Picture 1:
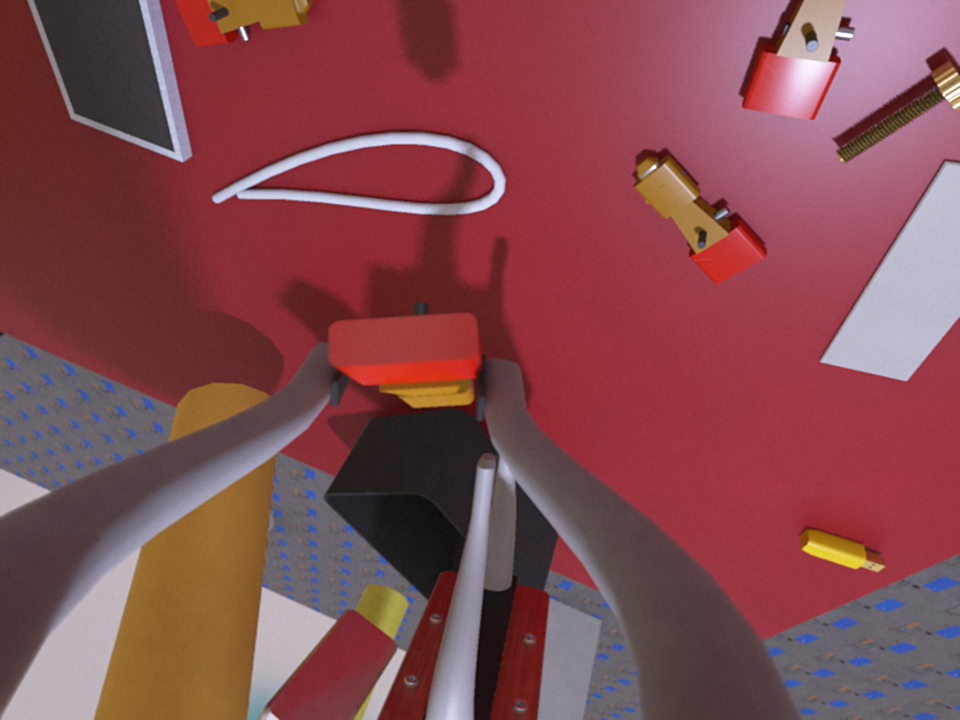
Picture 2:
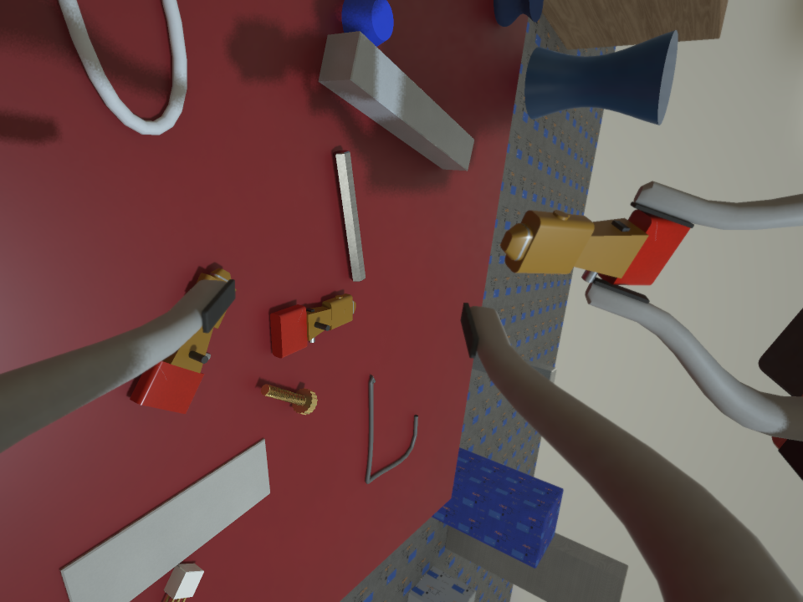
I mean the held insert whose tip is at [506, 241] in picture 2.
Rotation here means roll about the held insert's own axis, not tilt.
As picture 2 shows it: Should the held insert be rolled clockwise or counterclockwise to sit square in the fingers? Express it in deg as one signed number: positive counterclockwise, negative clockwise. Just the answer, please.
8
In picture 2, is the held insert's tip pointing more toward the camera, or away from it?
Toward
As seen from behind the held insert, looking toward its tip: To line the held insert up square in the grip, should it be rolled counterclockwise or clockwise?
Clockwise
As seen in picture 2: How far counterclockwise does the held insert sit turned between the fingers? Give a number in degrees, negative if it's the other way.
-8
